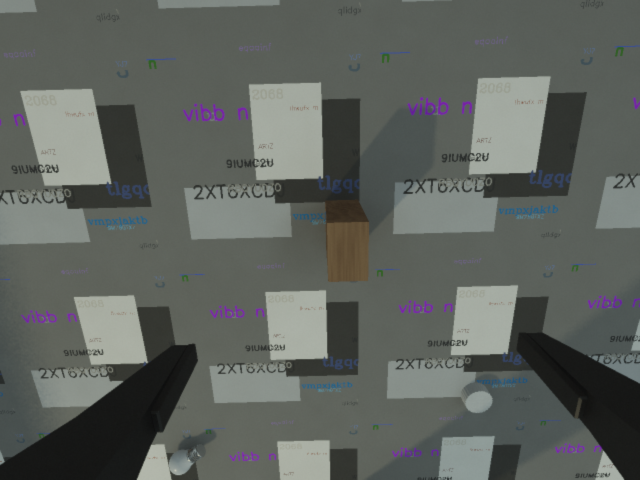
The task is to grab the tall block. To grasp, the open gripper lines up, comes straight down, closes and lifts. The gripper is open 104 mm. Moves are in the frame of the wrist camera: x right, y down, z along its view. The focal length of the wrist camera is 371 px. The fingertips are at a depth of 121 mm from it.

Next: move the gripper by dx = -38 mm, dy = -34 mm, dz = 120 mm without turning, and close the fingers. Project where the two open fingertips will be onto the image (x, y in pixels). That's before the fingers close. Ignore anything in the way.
[199, 244] and [359, 238]

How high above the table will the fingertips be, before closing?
40 mm

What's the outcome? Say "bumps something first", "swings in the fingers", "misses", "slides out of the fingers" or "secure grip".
bumps something first

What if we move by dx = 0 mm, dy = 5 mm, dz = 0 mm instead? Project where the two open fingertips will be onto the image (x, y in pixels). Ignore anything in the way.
[197, 365] and [516, 354]

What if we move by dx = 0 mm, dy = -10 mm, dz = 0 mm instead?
[197, 320] and [516, 309]

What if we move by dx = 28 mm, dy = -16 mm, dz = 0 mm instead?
[283, 302] and [603, 291]
